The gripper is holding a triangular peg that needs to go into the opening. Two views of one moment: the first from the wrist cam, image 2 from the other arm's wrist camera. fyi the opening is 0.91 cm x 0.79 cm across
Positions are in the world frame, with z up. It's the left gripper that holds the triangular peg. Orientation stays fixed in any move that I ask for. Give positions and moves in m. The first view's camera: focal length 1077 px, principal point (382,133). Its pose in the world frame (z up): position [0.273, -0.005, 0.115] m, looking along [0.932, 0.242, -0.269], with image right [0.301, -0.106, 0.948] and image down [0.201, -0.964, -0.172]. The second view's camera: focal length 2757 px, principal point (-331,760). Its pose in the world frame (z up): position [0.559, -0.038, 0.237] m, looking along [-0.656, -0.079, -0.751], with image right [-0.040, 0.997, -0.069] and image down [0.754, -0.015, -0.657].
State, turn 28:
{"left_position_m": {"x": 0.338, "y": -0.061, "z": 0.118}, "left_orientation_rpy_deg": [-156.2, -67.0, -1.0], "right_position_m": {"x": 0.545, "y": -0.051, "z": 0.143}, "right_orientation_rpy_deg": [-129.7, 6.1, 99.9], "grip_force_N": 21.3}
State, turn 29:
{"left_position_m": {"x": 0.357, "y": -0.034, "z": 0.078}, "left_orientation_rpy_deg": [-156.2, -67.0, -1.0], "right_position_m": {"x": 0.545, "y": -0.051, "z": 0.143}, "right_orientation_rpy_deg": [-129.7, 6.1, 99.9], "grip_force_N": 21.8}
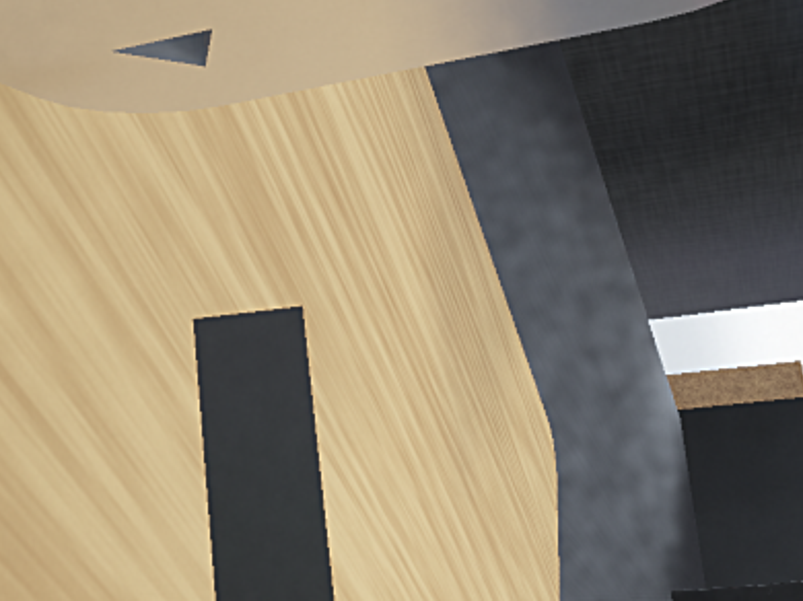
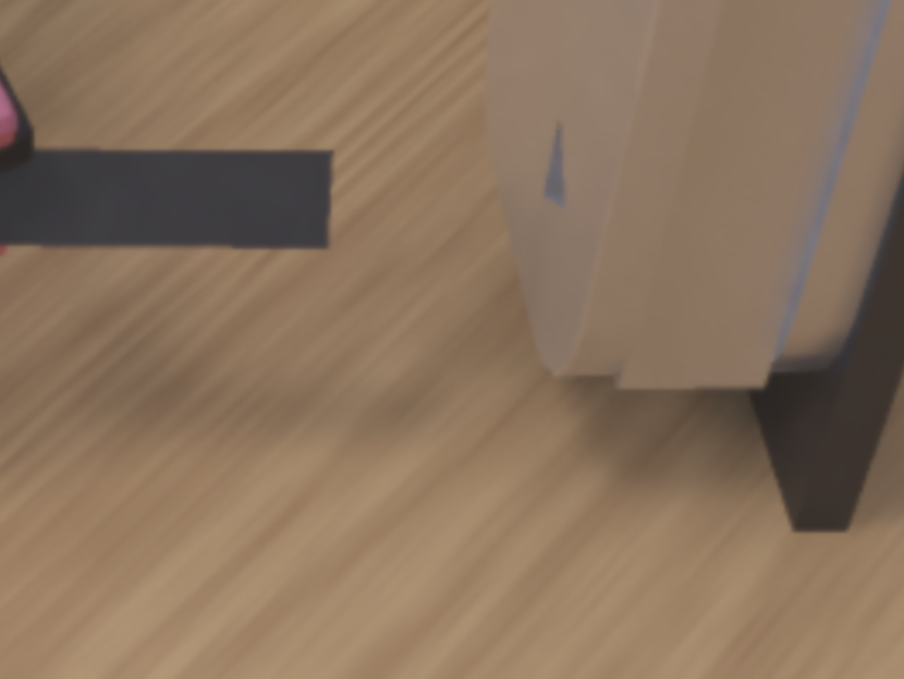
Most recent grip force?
21.8 N
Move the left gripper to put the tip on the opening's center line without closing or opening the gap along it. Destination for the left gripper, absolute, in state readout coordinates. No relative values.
{"x": 0.351, "y": -0.034, "z": 0.076}
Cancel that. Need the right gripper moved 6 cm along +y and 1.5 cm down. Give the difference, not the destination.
{"x": 0.000, "y": 0.060, "z": -0.015}
